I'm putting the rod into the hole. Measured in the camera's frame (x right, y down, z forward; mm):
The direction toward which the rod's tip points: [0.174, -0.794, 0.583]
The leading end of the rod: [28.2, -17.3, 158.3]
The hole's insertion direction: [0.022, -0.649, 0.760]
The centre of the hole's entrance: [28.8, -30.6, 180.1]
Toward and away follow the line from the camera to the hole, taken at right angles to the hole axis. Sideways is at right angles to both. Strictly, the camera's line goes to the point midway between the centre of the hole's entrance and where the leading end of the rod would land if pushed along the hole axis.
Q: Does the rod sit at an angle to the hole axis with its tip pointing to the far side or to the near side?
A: near side
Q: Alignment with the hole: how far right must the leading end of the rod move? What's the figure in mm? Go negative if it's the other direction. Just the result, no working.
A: -1.0
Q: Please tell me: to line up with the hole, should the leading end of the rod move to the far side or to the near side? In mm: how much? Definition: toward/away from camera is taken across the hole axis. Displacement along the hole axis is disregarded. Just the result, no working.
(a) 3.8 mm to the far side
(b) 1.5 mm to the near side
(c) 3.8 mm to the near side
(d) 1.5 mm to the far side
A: a
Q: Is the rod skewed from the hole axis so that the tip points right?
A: yes
